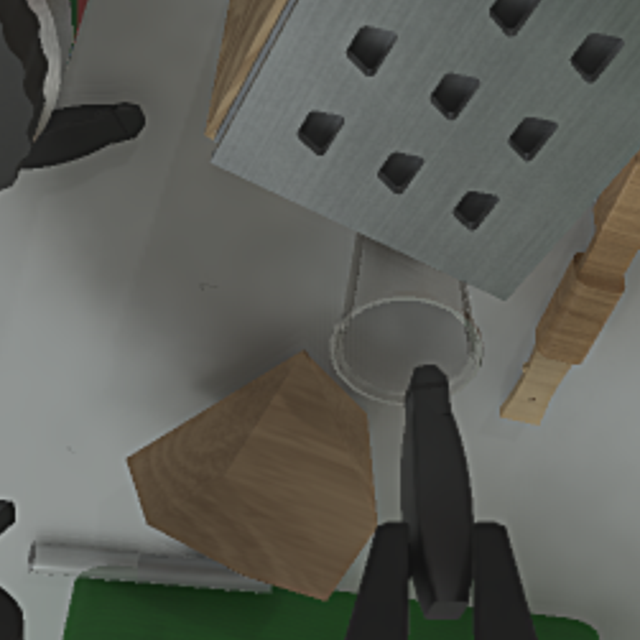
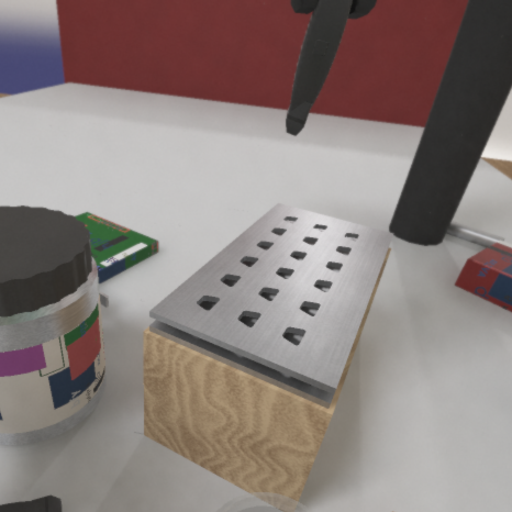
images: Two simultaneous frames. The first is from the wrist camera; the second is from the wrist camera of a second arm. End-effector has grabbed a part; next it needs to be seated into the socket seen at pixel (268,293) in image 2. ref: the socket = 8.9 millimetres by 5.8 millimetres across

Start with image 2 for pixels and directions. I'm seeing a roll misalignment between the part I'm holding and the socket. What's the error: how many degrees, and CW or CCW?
18° CCW
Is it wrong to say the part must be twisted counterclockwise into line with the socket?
Yes
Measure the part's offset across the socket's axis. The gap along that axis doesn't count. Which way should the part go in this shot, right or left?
It should go right.
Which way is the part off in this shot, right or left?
It's off to the left.
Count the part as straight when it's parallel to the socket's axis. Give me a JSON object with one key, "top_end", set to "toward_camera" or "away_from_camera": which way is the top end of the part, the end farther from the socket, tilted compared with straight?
{"top_end": "toward_camera"}
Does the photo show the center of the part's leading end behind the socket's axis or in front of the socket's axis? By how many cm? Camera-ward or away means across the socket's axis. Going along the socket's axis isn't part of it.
0.71 cm in front
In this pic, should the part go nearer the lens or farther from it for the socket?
Farther
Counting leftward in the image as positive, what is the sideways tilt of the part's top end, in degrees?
-8°
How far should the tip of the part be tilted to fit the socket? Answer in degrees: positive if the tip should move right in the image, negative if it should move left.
+8°
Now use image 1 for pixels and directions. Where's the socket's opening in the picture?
[452, 94]
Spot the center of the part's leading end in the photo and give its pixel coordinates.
[422, 372]
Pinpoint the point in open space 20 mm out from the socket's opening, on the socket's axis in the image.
[453, 173]
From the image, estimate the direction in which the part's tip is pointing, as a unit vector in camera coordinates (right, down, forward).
[-0.09, -0.90, 0.43]
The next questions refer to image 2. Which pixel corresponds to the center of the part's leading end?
[291, 131]
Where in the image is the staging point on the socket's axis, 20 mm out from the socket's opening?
[278, 242]
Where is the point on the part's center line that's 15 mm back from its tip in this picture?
[311, 69]
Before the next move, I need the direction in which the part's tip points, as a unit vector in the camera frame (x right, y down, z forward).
[-0.18, 0.70, 0.69]
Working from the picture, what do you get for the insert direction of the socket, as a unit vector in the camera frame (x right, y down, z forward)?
[-0.09, 0.82, 0.56]
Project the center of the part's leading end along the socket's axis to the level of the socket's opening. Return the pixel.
[258, 302]
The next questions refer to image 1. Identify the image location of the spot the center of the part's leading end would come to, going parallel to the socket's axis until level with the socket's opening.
[425, 127]
